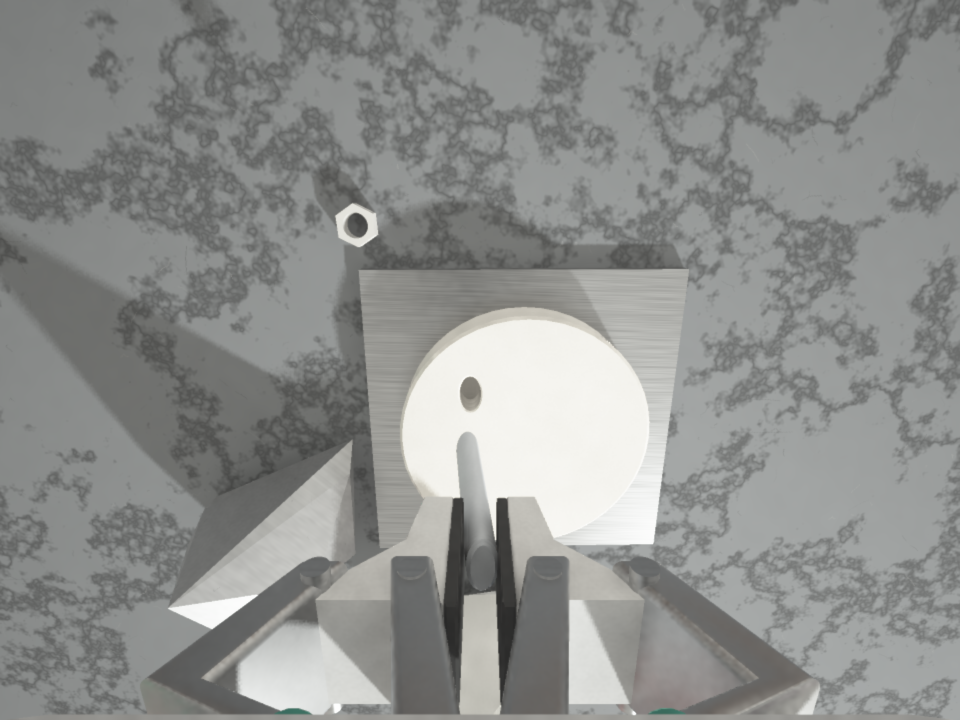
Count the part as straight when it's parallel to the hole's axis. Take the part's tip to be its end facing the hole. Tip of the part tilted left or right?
Left
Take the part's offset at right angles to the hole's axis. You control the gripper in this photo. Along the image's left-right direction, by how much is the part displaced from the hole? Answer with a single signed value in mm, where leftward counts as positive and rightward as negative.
+0.9 mm
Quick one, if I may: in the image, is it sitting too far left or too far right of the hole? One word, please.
left
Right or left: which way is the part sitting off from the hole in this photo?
left
